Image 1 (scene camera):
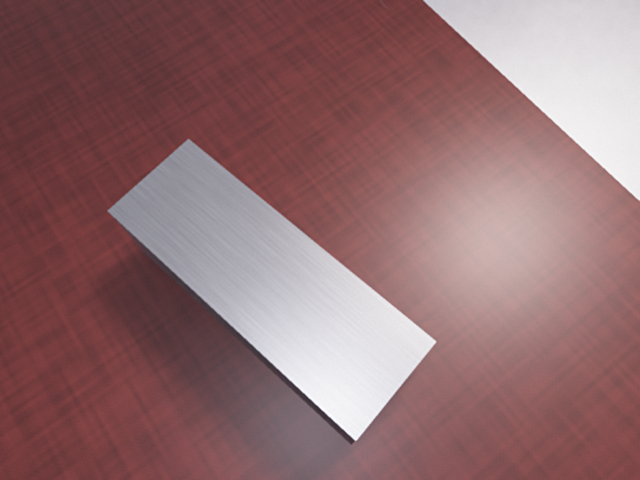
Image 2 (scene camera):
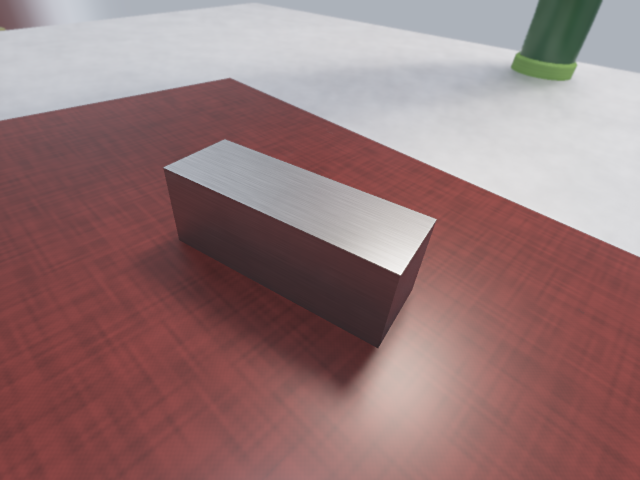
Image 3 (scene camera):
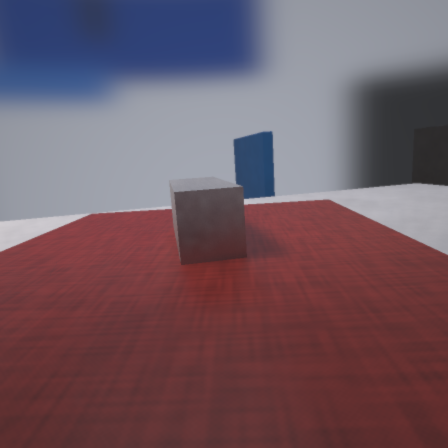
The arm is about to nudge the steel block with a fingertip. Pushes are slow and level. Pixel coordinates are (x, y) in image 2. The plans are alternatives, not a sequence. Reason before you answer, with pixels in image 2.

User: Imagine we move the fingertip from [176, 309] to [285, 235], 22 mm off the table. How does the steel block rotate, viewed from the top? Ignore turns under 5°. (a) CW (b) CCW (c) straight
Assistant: Center of mass: [292, 231]
The line of the push goes through the center of mass.
That leaves almost no lever to turn it.
Answer: c

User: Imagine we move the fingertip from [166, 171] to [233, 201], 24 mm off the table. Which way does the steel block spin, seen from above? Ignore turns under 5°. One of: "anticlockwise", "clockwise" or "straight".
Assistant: Center of mass: [292, 231]
The line of the push goes through the center of mass.
That leaves almost no lever to turn it.
Answer: straight

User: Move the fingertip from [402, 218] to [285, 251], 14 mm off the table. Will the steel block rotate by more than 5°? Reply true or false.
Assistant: Center of mass: [292, 231]
Looking along the push, its line passes 4 mm left of the center of mass.
The fingertip meets that side 30° from head-on, so it slides along it, and the force ends up left of the center of mass.
That turns it clockwise.
Answer: true

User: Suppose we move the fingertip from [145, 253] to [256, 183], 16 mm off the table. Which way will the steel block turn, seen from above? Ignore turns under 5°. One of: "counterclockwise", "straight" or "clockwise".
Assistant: Center of mass: [292, 231]
Looking along the push, its line passes 49 mm left of the center of mass.
Pushing on the left turns it clockwise.
Answer: clockwise

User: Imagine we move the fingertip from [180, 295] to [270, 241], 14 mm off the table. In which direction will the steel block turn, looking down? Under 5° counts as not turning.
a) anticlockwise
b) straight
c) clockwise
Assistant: Center of mass: [292, 231]
Looking along the push, its line passes 9 mm left of the center of mass.
Pushing on the left turns it clockwise.
Answer: c

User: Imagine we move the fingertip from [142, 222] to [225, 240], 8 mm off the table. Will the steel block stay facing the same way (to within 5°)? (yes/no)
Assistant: Center of mass: [292, 231]
The line of the push goes through the center of mass.
That leaves almost no lever to turn it.
Answer: yes

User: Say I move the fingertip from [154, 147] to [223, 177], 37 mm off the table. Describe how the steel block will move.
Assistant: Center of mass: [292, 231]
The line of the push goes through the center of mass.
That leaves almost no lever to turn it.
Answer: It slides along with almost no turn.
